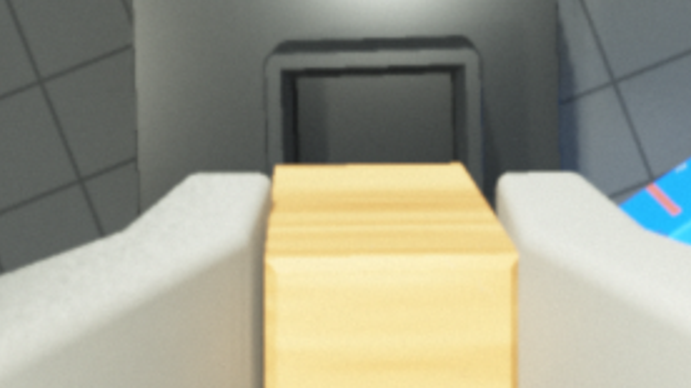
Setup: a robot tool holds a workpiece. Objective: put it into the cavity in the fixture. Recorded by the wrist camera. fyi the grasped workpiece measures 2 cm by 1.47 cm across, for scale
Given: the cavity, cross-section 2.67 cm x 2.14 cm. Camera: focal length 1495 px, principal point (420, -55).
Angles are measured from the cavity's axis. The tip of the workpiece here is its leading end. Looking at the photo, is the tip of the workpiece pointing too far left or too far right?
It's pointing too far left.
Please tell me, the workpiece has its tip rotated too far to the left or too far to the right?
Too far to the left.
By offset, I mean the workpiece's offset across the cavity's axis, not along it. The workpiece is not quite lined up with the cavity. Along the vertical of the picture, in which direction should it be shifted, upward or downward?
Downward
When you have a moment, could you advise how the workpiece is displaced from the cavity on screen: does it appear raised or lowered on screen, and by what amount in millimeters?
Raised, 2 mm
